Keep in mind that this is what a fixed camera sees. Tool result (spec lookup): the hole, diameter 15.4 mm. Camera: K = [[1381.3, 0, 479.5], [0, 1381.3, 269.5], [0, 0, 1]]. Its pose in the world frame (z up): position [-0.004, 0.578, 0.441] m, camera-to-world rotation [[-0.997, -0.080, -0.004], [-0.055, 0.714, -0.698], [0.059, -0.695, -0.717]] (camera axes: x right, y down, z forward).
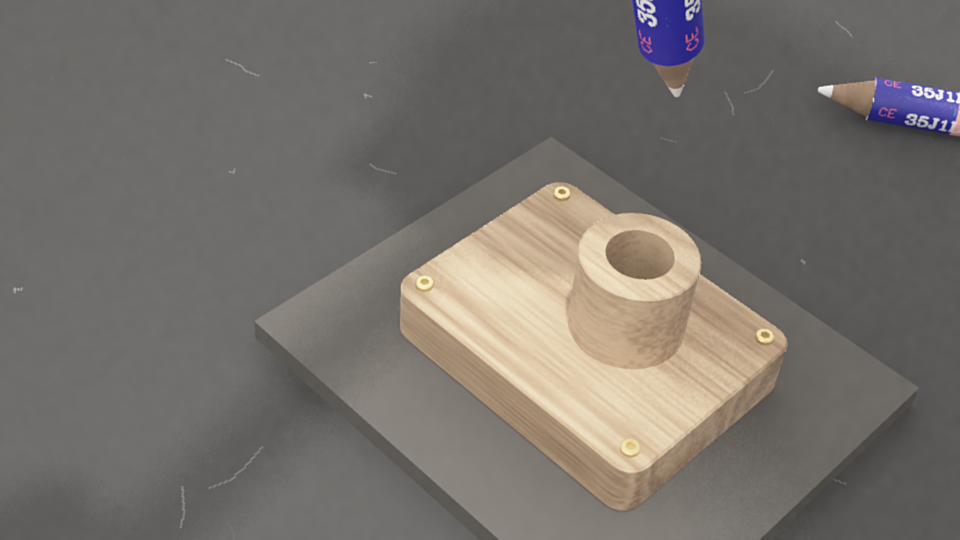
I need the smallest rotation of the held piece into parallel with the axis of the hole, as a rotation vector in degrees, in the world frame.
[11, -14, 0]
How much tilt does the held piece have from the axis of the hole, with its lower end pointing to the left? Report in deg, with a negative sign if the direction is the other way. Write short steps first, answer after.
Lower end at (676, 94)
20 mm back along its center line: (669, 25)
If it were straight, that would be at (693, 11)
The difference has a component of 21.1 px to the left
At about 5.3 px/mm, that's 21.1 / 5.3 = 4.0 mm
Its top leans asin(4.0 / 20) = 12° that way, so its lower end points to the right
So: -12
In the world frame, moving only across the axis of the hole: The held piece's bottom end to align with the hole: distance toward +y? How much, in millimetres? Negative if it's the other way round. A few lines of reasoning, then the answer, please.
Move to the right ≈ -0.9 mm, along [-0.99, 0.17, 0.00]
Move away from the viewer ≈ -5.1 mm, along [-0.17, -0.99, 0.00]
y: -0.9 × 0.17 + -5.1 × -0.99 = 4.9 mm
So: 4.9
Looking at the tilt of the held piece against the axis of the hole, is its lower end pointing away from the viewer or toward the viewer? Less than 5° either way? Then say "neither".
away
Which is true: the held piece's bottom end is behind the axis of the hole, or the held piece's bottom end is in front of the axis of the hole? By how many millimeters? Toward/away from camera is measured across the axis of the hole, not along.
behind, 5.1 mm
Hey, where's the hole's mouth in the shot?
(640, 254)
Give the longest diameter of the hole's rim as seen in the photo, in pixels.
70 px
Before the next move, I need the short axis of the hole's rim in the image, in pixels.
48 px
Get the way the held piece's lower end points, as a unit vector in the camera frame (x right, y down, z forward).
[0.19, 0.55, 0.81]
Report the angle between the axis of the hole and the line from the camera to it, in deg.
46°
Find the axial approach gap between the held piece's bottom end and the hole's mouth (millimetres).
41.0 mm
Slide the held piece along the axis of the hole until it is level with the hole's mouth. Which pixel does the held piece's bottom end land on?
(647, 239)
